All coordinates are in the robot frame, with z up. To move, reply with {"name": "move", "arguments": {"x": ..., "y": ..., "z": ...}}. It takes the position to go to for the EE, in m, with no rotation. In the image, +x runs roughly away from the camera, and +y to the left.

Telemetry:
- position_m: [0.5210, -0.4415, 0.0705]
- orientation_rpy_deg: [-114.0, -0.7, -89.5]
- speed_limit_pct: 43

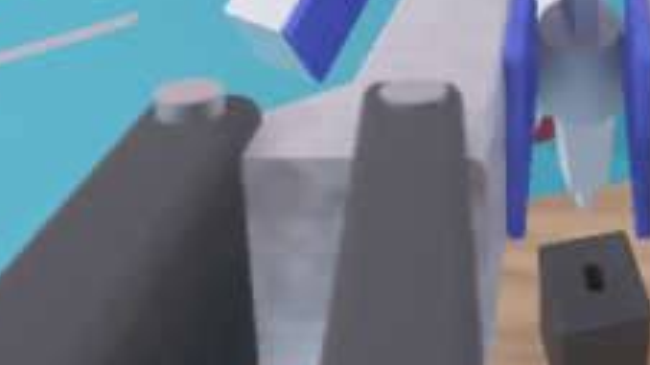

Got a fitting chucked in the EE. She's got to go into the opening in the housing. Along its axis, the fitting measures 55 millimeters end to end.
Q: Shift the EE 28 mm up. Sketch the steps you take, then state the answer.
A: Now at [0.5210, -0.4415, 0.0705]
Move by [0.0000, 0.0000, 0.0280]
x: 0.5210 + 0.0000 = 0.5210
y: -0.4415 + 0.0000 = -0.4415
z: 0.0705 + 0.0280 = 0.0985
Answer: {"name": "move", "arguments": {"x": 0.5210, "y": -0.4415, "z": 0.0985}}
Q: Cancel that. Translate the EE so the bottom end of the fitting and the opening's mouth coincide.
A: {"name": "move", "arguments": {"x": 0.5138, "y": -0.4428, "z": 0.0652}}
